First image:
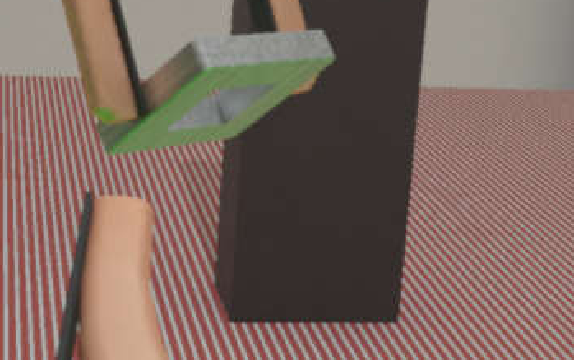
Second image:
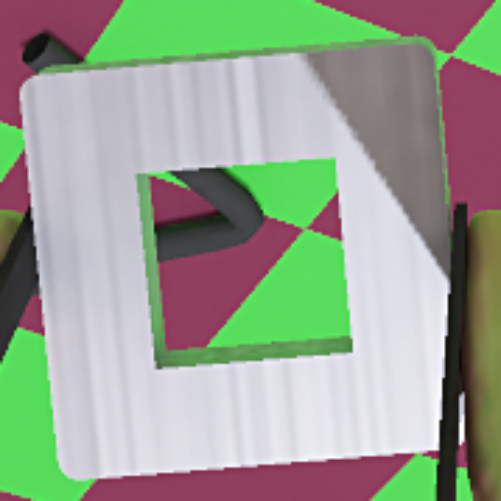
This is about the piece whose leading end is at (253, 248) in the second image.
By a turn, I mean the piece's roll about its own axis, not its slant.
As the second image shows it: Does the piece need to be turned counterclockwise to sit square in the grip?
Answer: No

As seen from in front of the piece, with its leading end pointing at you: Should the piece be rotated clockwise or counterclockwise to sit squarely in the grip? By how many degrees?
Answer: Counterclockwise, 5°
